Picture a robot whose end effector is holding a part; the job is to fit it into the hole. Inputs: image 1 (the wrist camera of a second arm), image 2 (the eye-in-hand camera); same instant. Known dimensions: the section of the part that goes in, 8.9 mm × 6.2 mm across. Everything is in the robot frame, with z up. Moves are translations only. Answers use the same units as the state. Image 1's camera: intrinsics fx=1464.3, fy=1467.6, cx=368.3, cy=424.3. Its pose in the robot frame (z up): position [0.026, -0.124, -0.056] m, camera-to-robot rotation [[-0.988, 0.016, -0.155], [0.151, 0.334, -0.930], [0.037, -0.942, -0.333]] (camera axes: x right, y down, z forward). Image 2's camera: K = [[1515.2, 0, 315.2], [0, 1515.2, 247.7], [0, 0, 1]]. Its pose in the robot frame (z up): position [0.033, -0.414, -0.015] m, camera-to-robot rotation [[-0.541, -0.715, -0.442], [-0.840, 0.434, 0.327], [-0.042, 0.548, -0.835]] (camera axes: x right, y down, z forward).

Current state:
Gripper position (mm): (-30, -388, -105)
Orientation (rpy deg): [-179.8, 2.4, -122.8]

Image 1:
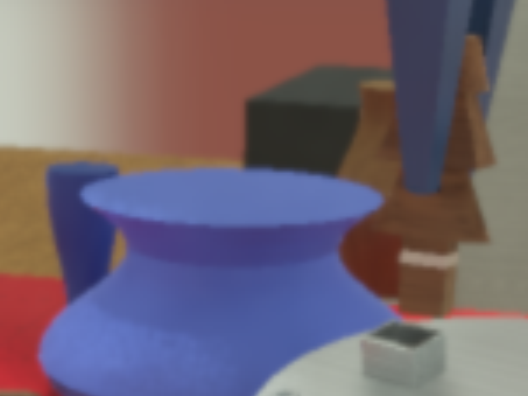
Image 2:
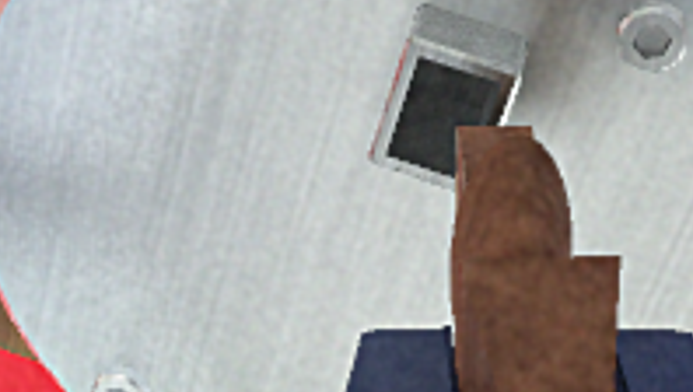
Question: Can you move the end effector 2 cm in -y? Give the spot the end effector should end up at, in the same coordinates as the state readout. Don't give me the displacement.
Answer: (-30, -408, -105)
